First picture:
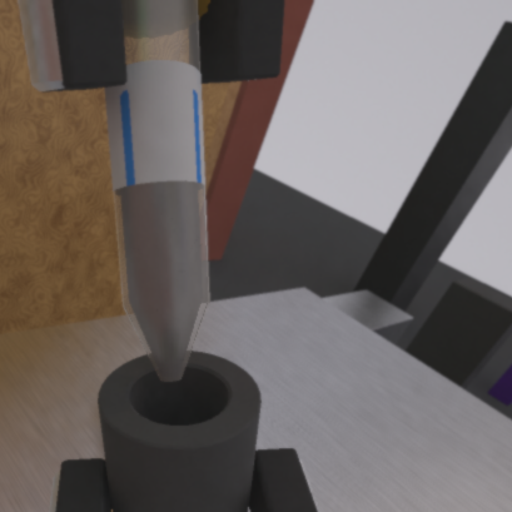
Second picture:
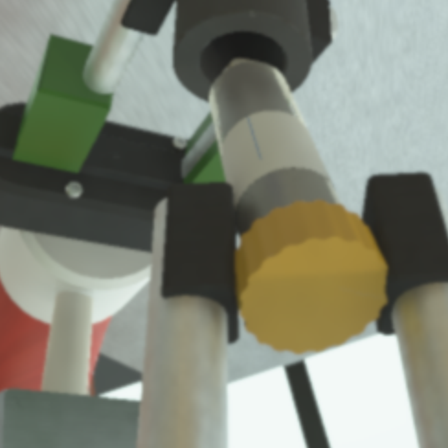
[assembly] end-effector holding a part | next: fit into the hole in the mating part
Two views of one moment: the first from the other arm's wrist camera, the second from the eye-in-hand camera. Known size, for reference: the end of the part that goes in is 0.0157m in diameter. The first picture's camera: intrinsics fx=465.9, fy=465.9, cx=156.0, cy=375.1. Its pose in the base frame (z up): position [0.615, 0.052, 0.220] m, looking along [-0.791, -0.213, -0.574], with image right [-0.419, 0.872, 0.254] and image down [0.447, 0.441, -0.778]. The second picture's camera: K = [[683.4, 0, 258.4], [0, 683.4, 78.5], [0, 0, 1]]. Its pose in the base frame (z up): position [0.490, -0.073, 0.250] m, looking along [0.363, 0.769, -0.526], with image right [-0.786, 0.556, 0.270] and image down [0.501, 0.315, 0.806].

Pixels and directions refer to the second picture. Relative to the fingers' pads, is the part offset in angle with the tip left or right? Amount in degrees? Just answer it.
Left, 8 degrees
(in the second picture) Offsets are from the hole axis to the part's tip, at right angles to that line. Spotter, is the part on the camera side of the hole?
Yes
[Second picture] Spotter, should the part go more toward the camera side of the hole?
No
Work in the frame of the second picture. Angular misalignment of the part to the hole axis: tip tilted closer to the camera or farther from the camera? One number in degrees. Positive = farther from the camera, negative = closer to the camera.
20
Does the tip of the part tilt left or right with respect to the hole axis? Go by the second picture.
Left
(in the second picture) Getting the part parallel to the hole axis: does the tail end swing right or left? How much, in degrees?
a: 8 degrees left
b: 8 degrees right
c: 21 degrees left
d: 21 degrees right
a
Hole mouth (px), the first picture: [178, 391]
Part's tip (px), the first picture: [170, 379]
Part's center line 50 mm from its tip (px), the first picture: [152, 81]
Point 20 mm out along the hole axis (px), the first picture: [178, 293]
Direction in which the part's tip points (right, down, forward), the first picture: [0.07, 0.97, 0.23]
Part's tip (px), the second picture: [238, 66]
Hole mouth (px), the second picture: [242, 64]
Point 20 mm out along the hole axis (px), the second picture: [244, 136]
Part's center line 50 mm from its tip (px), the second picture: [287, 211]
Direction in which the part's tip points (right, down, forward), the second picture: [-0.17, -0.45, 0.88]
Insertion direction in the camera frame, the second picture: [-0.04, -0.73, 0.68]
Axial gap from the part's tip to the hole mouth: 2 mm
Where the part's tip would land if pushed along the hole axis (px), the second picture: [238, 59]
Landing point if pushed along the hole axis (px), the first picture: [170, 388]
